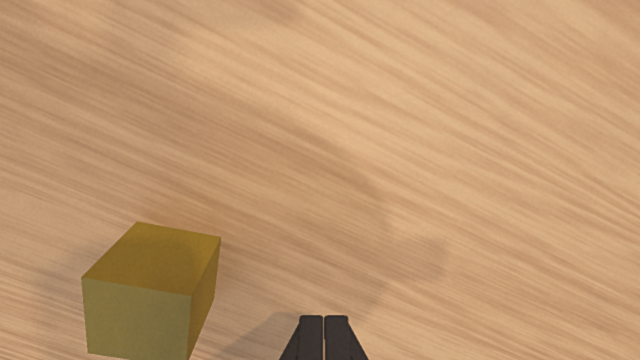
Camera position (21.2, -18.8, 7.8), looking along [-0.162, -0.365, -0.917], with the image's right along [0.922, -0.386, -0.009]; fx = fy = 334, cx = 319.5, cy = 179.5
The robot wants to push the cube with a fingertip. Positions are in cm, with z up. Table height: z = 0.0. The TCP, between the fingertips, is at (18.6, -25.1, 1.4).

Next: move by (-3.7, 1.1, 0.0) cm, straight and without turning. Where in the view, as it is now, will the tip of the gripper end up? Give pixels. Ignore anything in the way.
(177, 336)

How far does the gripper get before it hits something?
About 2.4 cm
